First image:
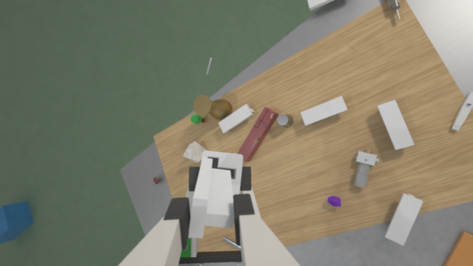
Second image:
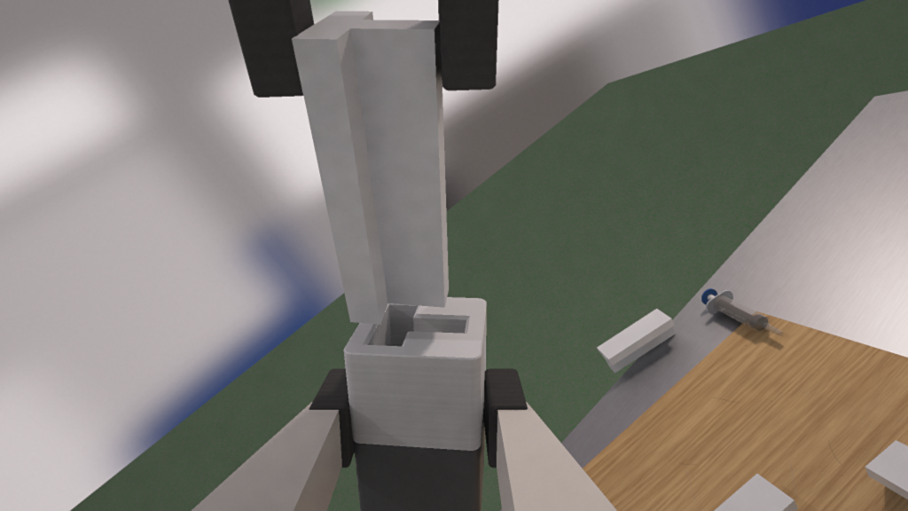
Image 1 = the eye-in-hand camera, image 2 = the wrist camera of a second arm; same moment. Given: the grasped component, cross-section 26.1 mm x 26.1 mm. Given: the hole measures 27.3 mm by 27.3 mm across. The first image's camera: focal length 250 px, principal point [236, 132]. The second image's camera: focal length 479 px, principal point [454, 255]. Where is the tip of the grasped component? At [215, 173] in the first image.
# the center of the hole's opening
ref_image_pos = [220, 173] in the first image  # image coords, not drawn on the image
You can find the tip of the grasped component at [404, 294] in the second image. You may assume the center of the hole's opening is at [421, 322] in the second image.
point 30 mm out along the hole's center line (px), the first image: [220, 175]
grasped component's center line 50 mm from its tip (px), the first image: [213, 199]
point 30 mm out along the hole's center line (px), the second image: [418, 229]
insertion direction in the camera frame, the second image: [0.01, 0.94, 0.34]
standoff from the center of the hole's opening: 9 mm
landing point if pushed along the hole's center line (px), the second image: [405, 321]
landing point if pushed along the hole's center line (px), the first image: [215, 172]
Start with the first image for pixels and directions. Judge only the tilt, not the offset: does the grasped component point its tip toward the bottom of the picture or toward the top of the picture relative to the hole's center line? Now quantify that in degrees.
up, 17°
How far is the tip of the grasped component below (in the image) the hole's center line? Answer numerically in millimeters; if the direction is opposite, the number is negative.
-1
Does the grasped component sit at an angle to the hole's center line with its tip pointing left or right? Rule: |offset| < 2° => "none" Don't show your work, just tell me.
none
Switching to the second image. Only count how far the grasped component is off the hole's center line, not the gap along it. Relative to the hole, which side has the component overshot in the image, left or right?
Left
